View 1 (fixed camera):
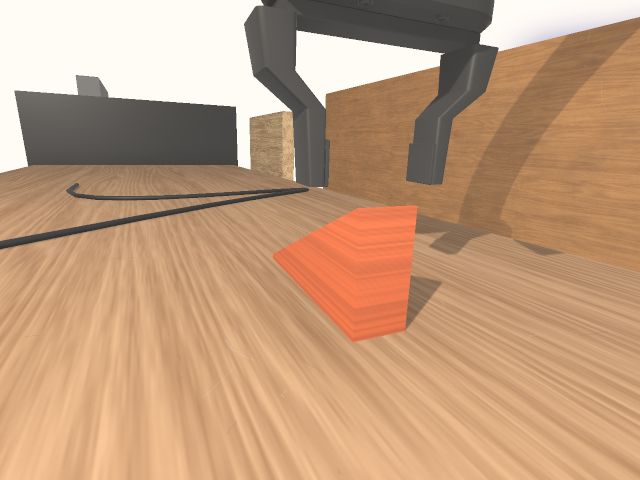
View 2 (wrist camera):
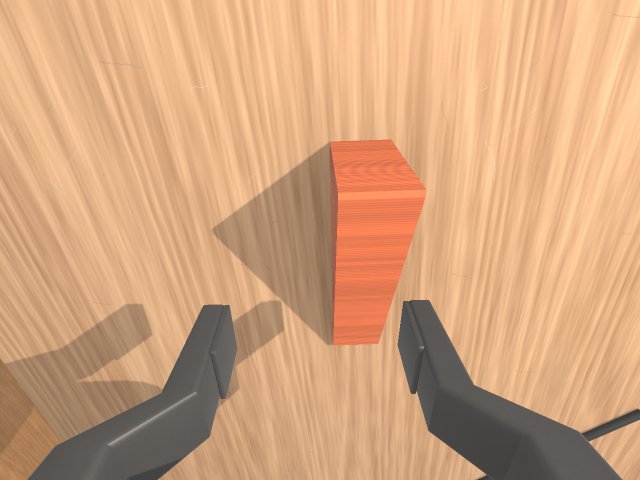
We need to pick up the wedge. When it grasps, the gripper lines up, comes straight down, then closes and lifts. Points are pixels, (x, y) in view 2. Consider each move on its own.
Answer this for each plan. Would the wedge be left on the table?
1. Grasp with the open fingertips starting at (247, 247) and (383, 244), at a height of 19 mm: Yes
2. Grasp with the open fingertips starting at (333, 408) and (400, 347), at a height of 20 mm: Yes
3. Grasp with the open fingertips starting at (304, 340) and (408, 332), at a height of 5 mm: No
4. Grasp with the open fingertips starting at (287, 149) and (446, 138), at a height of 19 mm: No
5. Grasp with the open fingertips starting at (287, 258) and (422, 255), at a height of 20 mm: No
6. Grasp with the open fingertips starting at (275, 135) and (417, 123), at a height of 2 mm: No
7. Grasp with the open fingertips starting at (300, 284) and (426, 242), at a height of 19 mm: No
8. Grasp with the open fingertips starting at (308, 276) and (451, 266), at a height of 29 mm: No
